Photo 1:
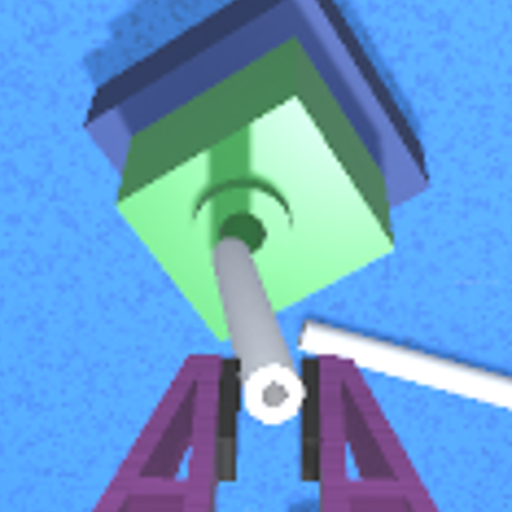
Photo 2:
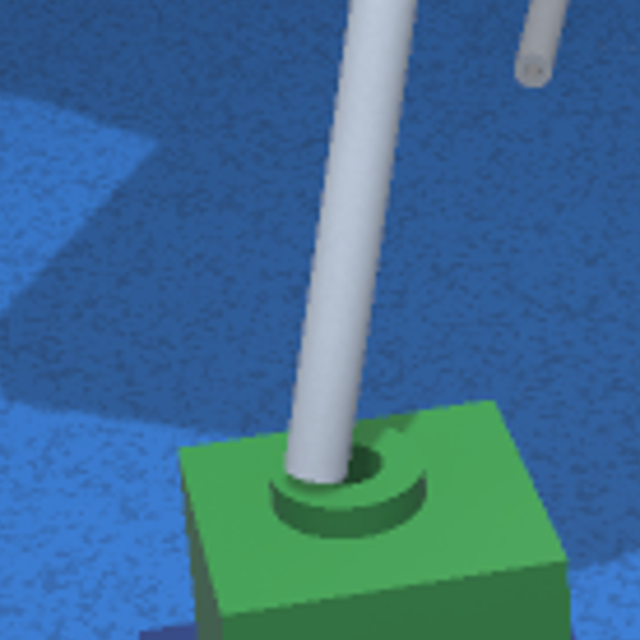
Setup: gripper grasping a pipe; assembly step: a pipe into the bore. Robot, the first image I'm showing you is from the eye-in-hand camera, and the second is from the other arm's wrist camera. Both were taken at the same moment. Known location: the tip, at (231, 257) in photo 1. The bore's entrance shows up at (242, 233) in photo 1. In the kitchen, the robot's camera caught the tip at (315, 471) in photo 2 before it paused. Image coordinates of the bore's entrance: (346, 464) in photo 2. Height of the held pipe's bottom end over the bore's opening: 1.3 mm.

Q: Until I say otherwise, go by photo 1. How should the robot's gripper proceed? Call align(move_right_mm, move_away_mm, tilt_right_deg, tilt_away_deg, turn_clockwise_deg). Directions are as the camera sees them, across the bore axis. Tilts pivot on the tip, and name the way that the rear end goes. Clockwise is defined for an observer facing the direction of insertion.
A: align(1.7, -4.3, -4, 18, 0)
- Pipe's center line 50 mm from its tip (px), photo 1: (252, 325)
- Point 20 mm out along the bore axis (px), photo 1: (239, 289)
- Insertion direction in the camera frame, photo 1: [0.02, -0.58, 0.82]
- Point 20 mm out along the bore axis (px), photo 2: (334, 314)
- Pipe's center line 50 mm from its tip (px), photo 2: (377, 45)
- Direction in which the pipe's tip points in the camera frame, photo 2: [-0.13, 0.96, 0.23]
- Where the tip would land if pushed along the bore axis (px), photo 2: (316, 481)
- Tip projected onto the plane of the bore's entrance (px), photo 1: (231, 254)
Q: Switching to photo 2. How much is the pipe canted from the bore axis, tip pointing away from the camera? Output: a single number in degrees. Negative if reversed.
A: -14
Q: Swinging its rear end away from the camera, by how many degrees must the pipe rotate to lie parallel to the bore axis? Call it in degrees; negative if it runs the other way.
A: -14
